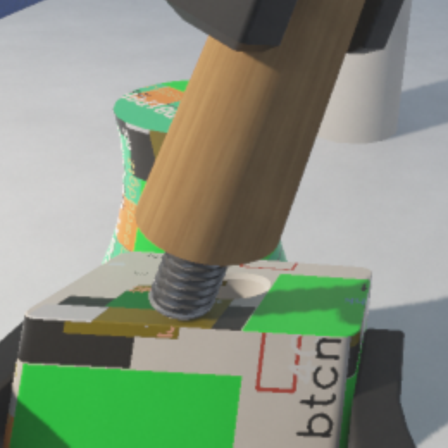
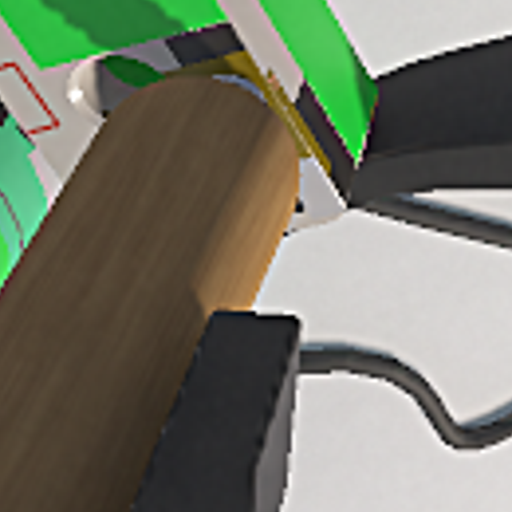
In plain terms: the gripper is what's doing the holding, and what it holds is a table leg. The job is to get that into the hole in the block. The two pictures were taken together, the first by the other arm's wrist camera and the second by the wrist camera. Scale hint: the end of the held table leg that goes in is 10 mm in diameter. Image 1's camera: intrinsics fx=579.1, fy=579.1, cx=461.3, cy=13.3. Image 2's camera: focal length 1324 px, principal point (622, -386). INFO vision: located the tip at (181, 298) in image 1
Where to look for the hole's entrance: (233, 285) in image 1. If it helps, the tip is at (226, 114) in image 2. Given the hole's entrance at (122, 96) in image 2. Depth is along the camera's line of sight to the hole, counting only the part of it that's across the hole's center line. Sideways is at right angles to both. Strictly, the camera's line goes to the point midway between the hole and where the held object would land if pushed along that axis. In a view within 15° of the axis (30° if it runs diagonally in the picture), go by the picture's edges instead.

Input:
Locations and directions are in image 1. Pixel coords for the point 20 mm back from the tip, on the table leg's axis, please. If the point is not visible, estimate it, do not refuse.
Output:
(225, 185)

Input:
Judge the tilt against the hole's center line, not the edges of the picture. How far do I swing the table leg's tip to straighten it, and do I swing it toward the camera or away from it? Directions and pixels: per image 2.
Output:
20.4°, toward the camera

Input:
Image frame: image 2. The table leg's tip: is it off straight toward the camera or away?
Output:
Away, by 20.4°.

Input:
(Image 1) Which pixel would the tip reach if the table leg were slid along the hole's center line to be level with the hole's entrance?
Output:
(180, 310)

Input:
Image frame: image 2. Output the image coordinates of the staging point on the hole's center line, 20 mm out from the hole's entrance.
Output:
(44, 245)

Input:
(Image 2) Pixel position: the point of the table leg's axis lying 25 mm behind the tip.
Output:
(161, 239)

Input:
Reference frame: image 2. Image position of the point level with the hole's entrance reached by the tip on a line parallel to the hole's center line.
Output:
(231, 102)

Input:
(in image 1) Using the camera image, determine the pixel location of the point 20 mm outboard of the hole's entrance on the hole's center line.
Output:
(248, 170)

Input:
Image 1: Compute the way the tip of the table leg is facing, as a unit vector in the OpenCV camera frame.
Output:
[-0.38, 0.92, 0.09]

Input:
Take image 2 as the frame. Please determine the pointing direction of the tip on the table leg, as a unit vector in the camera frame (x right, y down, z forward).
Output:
[-0.05, -0.10, 0.99]

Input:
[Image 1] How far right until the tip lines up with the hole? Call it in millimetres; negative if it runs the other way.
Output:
7.8

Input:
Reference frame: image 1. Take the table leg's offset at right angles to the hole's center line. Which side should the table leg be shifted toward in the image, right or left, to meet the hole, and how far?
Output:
Right, 7.8 mm

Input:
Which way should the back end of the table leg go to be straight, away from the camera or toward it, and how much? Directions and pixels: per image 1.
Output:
Away from the camera, 16.9 degrees.

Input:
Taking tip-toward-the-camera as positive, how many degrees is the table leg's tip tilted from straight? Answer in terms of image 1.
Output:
-16.9 degrees
